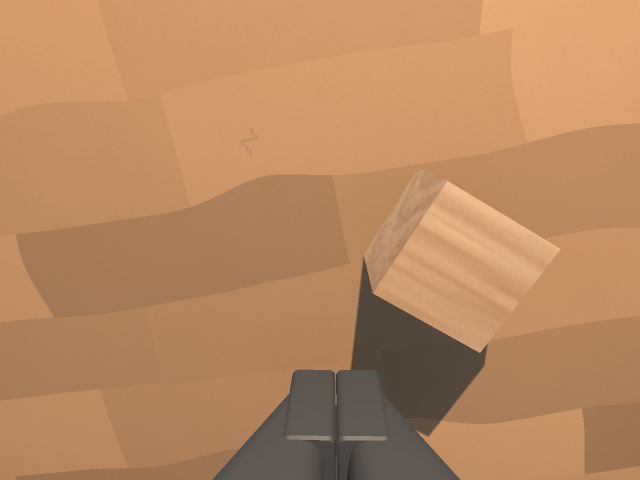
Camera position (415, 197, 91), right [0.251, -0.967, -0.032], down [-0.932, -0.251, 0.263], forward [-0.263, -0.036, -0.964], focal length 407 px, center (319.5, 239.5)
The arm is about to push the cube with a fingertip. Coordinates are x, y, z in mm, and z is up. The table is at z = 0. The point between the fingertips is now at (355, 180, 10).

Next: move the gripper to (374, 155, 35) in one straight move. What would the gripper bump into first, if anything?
Nothing

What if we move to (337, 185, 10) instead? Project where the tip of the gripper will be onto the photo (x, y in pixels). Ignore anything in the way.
(297, 464)
